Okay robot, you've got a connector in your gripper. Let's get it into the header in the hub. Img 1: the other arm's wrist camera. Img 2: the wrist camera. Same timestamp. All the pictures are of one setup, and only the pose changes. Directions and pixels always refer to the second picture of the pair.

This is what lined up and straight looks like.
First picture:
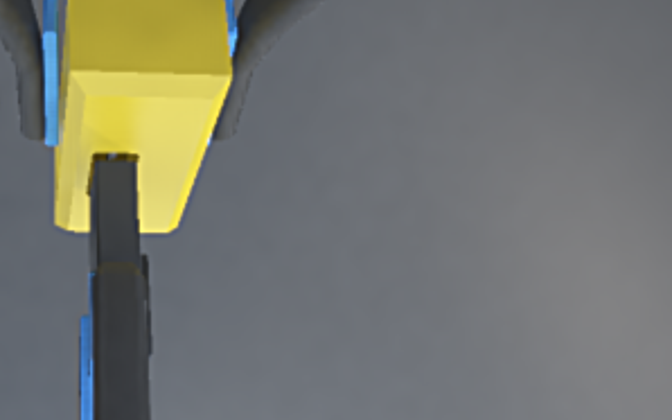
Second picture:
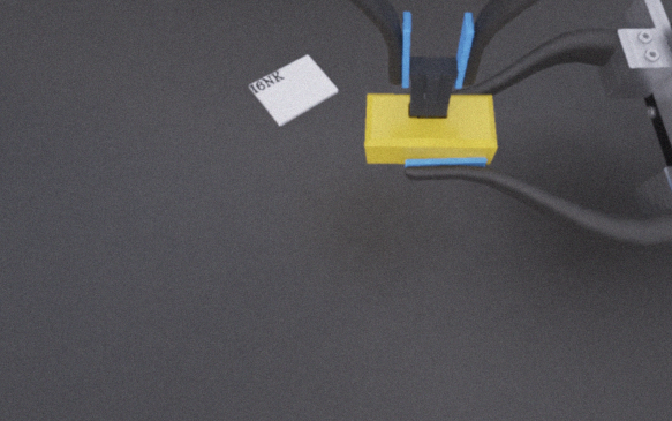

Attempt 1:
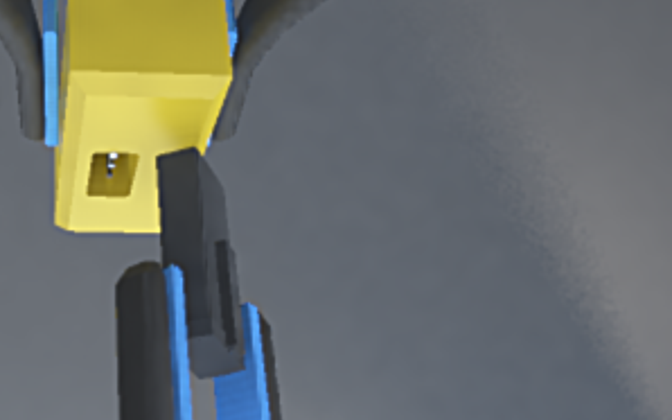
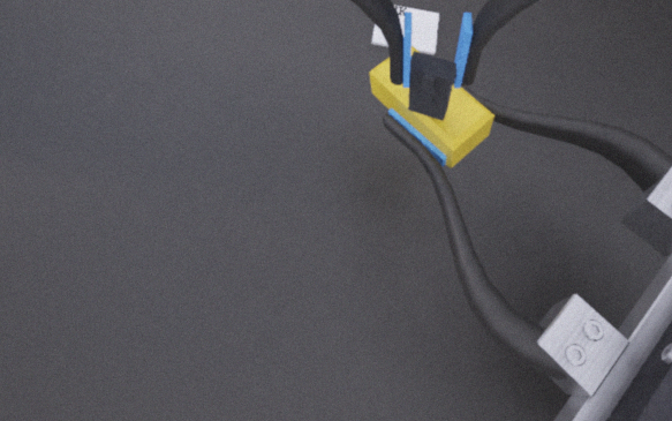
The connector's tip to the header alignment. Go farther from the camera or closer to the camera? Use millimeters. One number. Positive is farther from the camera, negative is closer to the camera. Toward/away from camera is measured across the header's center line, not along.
11.7
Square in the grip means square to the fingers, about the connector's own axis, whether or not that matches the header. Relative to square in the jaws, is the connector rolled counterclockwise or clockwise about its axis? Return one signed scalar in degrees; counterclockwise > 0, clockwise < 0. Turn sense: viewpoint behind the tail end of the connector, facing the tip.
-19
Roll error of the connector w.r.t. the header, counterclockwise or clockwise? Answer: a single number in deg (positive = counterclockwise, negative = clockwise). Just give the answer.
28

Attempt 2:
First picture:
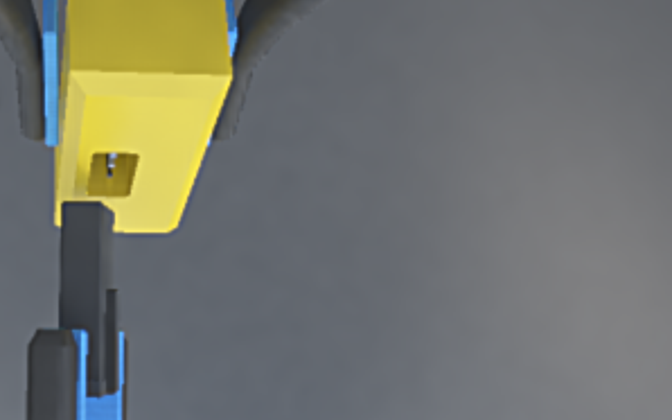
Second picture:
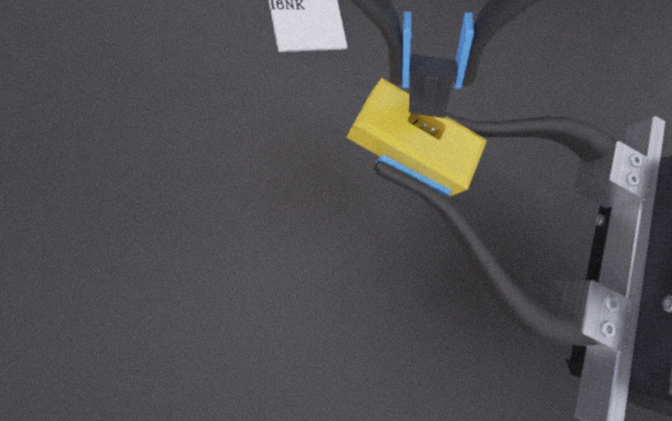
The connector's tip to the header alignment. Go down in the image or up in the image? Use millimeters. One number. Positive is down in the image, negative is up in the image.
3.7
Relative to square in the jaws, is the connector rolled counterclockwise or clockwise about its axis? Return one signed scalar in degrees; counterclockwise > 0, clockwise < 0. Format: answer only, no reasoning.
-10
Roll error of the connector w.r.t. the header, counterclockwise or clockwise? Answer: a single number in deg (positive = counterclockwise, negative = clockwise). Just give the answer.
14

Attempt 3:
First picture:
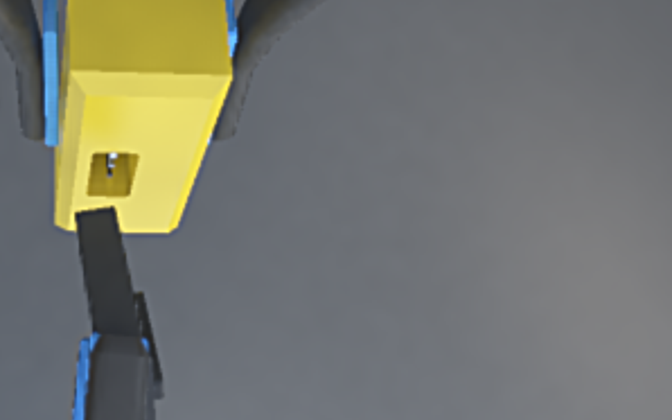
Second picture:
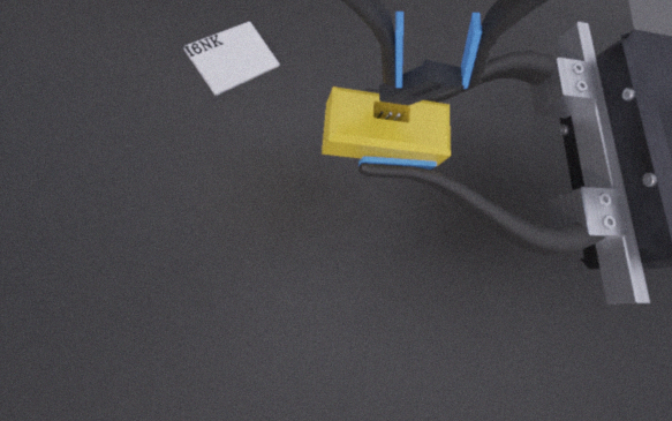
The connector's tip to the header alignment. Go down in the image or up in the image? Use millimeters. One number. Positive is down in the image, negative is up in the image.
1.9
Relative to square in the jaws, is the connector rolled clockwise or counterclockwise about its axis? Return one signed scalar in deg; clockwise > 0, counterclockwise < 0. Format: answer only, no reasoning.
-4
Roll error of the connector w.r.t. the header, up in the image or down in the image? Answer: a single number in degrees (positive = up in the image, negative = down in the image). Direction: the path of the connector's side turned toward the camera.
-8
